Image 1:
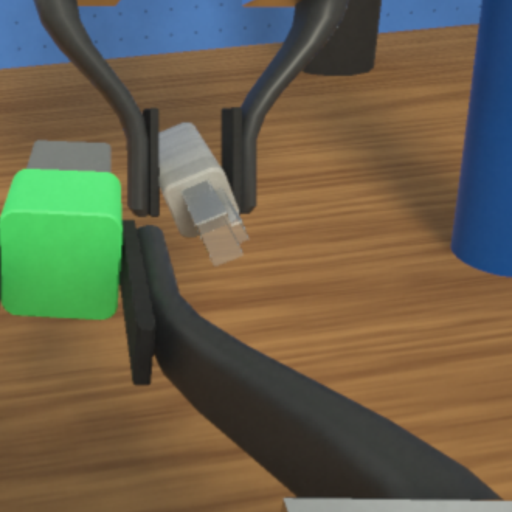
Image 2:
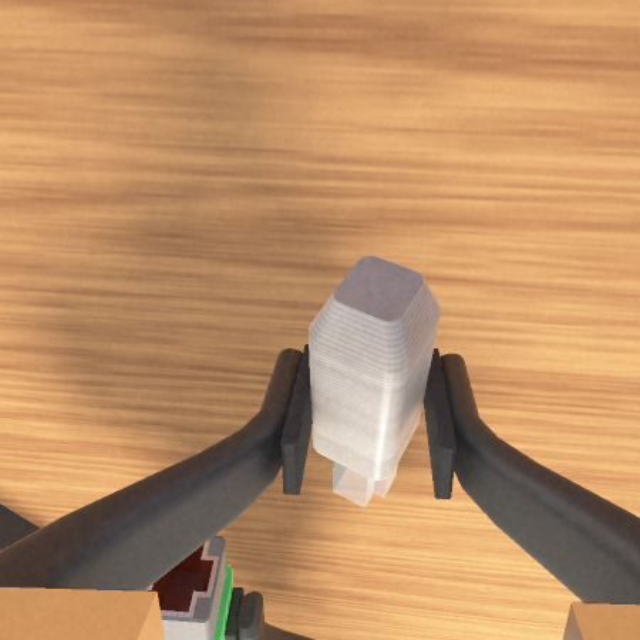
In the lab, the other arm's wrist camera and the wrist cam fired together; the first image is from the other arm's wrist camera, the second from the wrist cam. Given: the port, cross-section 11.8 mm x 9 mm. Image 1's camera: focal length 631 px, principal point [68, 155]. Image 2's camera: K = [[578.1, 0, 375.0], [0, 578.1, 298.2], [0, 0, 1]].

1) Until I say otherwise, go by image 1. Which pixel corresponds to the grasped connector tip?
[220, 240]

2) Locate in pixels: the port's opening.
[71, 177]

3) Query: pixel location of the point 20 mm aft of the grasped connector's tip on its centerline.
[197, 194]

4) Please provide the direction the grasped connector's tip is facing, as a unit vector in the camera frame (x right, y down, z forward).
[0.05, 0.41, -0.91]

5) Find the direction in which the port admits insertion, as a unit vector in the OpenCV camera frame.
[-0.06, 0.39, -0.92]

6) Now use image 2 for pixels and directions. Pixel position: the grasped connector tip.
[363, 474]

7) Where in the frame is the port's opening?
[177, 573]

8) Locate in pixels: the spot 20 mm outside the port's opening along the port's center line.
[168, 520]

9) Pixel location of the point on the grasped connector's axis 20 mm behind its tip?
[368, 414]

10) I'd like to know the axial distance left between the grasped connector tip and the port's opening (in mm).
9.2

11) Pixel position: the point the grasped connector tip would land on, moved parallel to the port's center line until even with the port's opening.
[356, 497]

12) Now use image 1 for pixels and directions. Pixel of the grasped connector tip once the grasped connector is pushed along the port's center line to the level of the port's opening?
[228, 265]

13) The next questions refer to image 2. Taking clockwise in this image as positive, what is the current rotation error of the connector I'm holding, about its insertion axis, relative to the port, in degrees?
+25°

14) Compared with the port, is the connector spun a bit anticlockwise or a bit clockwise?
clockwise

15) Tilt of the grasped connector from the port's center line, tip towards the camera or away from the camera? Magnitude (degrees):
1° away

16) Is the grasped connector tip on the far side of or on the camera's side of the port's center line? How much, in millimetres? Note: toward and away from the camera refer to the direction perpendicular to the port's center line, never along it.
16.2 mm to the far side

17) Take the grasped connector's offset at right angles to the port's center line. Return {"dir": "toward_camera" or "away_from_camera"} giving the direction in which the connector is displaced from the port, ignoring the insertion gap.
{"dir": "away_from_camera"}

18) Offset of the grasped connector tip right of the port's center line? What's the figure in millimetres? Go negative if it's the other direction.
30.8

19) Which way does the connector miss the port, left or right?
right

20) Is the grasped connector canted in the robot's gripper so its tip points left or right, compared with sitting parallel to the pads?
Left
